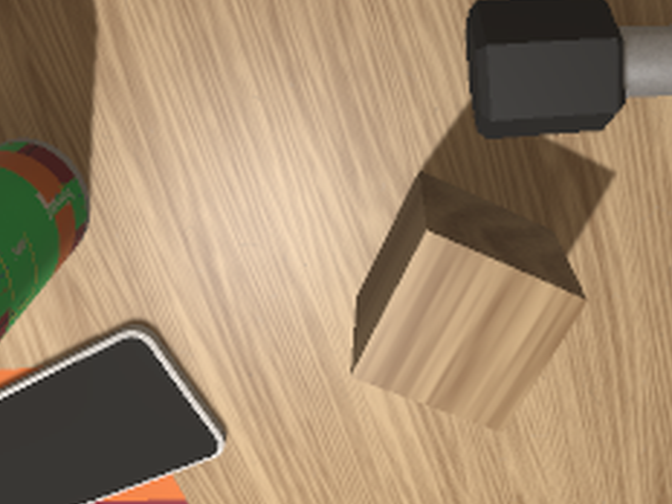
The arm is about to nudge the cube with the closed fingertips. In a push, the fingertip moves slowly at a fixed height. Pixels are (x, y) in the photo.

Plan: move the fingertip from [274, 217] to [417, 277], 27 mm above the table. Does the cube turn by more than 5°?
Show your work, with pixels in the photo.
In the photo, it goes mostly right.
The center of mass is at [460, 298].
The push's line passes through the center of mass.
Pushing right, through the center of mass, slides it with almost no turn.
Answer: No.
